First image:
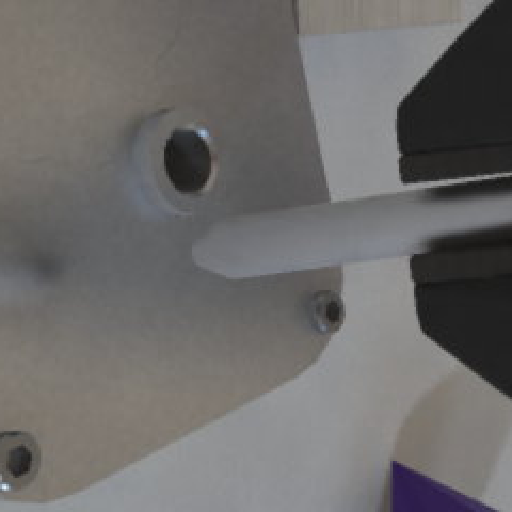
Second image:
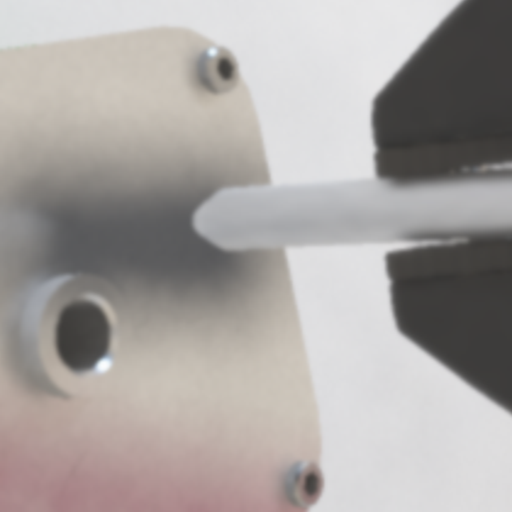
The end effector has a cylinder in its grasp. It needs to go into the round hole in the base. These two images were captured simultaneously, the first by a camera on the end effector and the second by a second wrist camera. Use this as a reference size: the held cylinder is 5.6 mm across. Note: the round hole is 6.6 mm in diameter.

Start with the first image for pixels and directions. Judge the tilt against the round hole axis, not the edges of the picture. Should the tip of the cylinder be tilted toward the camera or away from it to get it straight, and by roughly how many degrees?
Away from the camera, 7°
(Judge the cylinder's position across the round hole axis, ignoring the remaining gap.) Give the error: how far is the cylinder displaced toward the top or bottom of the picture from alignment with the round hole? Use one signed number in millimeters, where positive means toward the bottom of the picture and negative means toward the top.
+9 mm
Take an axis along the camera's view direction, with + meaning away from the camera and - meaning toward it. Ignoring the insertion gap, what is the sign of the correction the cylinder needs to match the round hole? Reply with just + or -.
+
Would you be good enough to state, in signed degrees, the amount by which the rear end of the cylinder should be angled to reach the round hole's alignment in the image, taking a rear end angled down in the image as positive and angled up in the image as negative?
+2°
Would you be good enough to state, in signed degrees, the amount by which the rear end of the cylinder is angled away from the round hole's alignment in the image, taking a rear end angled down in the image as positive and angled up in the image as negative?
-2°
